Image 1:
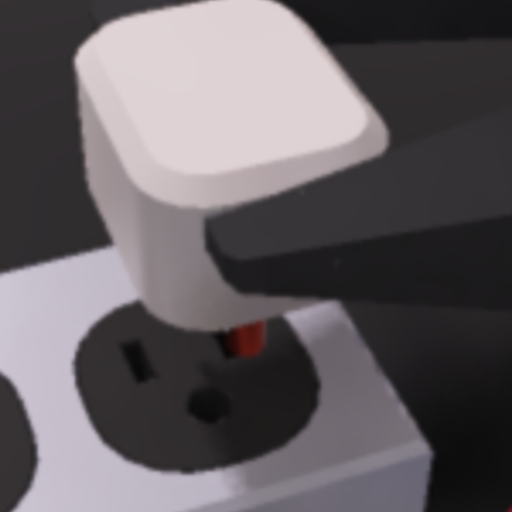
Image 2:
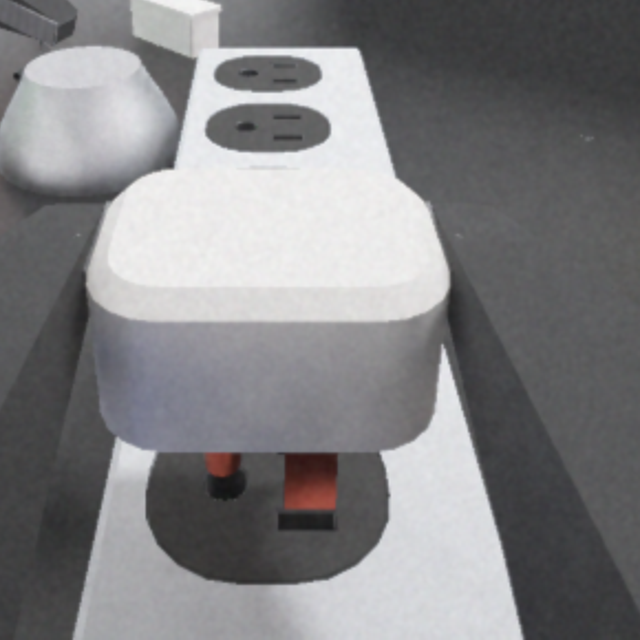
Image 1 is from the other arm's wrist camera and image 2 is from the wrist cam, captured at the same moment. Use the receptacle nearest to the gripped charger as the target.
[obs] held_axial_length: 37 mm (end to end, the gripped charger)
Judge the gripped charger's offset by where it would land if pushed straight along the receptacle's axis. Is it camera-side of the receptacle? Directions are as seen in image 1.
No.

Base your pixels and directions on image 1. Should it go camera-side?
Yes.

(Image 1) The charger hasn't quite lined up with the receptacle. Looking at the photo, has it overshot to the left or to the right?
It has overshot to the right.

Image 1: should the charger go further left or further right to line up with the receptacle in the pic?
further left
